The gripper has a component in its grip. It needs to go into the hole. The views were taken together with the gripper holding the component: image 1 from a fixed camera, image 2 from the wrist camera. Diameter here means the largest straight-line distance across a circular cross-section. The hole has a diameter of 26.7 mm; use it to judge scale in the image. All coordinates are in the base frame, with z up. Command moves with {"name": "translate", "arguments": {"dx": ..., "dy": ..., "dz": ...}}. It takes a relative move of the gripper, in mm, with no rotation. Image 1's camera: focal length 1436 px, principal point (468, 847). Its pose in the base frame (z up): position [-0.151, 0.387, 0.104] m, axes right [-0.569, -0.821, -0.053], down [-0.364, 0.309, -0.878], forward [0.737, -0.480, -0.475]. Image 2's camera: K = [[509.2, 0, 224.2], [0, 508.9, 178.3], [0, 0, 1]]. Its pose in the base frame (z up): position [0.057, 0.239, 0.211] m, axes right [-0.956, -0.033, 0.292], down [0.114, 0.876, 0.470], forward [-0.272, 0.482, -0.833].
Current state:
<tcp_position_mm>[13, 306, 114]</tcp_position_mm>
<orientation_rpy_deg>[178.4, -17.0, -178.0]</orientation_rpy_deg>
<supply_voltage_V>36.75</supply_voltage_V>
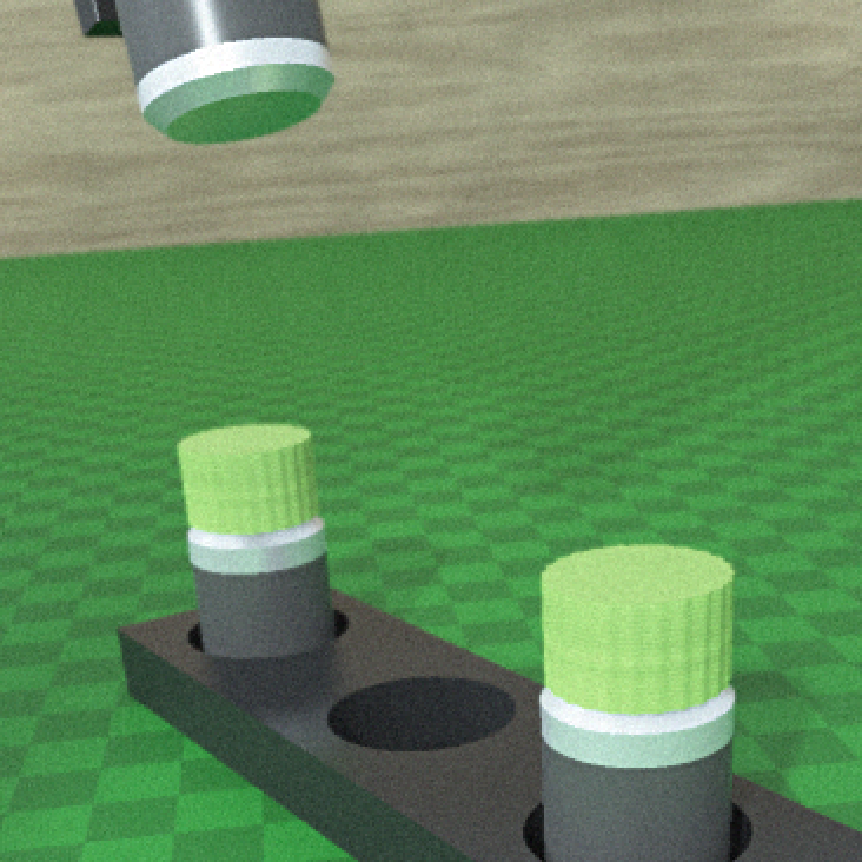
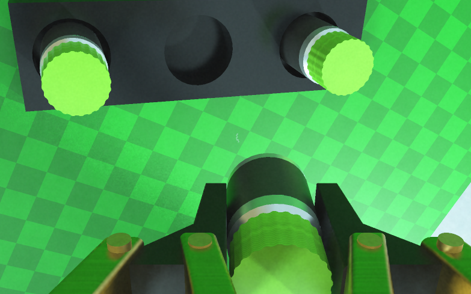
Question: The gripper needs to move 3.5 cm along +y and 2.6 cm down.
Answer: {"name": "translate", "arguments": {"dx": 0, "dy": 35, "dz": -26}}

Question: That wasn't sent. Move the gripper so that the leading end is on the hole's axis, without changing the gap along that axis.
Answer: {"name": "translate", "arguments": {"dx": -1, "dy": -17, "dz": 0}}
